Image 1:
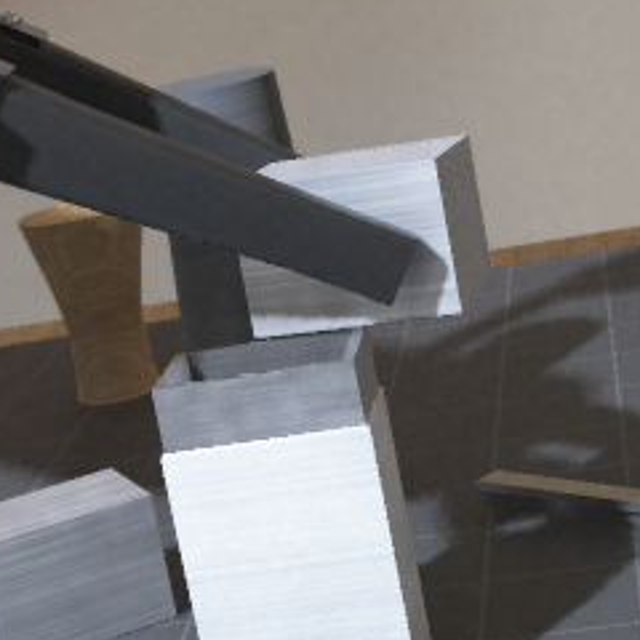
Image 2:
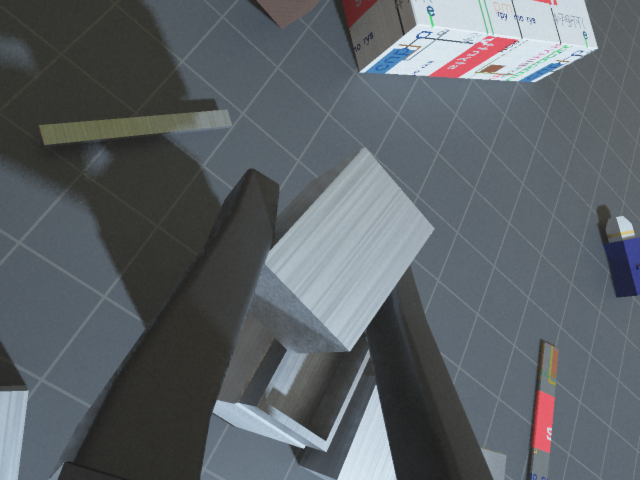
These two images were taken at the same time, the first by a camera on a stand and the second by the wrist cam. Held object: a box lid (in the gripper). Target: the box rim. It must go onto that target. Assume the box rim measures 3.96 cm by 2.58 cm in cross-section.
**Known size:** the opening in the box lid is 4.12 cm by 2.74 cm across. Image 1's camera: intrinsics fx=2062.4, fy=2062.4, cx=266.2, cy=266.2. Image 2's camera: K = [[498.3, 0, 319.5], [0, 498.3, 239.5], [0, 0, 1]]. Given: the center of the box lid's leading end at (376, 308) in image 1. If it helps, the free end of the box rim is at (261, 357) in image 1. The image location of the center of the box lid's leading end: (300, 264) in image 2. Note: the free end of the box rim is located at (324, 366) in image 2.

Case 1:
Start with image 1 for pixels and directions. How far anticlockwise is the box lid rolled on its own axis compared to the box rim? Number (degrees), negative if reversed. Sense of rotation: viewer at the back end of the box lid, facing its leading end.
-10
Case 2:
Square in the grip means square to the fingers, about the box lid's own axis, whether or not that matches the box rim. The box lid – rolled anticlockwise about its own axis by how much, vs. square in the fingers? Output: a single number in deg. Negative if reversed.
-19
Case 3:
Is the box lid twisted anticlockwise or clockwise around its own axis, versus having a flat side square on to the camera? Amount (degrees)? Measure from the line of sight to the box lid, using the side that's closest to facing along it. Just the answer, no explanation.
17° clockwise
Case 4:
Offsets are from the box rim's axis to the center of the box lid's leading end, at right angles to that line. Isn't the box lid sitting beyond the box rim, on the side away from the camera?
Yes
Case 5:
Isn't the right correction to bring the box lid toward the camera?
Yes
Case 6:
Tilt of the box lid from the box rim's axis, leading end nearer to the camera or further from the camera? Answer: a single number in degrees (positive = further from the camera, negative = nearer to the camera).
-2
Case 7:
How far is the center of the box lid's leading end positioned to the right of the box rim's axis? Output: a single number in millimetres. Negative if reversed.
24.4
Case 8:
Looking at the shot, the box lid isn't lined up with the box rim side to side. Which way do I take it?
Left
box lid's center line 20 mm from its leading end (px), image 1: (358, 213)
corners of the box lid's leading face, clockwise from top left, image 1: (254, 338), (298, 303), (493, 279), (462, 314)
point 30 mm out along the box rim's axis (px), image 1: (231, 209)
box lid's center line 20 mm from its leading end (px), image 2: (334, 251)
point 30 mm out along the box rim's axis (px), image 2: (387, 369)
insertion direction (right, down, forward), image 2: [-0.51, 0.19, 0.84]
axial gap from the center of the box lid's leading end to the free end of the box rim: 0.7 mm
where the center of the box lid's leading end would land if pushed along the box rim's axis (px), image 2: (298, 264)
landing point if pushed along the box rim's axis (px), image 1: (376, 312)
